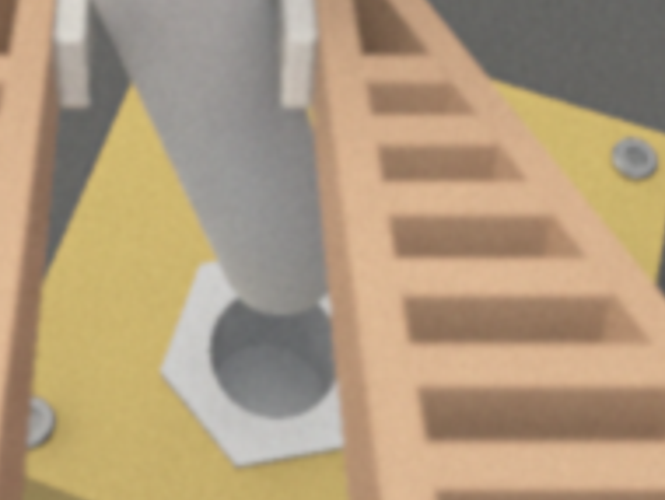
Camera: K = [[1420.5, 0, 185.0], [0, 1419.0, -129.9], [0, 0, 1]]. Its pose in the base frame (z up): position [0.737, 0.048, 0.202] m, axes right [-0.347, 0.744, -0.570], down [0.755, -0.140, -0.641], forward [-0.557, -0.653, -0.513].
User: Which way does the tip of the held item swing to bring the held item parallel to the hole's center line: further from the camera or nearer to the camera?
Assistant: Nearer
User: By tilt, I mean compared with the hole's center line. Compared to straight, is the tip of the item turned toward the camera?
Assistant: No
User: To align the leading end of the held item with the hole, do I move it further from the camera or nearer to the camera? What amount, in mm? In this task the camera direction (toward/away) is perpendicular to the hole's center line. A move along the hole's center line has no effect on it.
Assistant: 5 mm nearer
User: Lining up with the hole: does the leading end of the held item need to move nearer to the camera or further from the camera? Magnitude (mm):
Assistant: 5 mm nearer
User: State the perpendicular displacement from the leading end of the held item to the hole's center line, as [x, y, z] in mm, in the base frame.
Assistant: [4.7, 1.3, -1.0]
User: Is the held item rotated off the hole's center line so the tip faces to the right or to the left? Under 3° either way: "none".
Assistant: Right
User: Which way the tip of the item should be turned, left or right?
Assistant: It should be turned to the left.
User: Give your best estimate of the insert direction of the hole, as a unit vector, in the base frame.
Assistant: [0.00, -0.61, -0.79]
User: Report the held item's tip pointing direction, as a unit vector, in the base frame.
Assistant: [-0.07, -0.45, -0.89]
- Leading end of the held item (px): [282, 253]
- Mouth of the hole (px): [275, 350]
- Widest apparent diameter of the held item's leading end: 124 px
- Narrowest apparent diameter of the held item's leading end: 118 px
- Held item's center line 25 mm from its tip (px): [248, 160]
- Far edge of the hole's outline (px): [284, 287]
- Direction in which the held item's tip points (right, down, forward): [0.19, 0.58, 0.79]
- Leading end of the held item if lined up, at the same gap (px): [283, 296]
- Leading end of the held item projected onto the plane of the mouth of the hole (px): [274, 310]
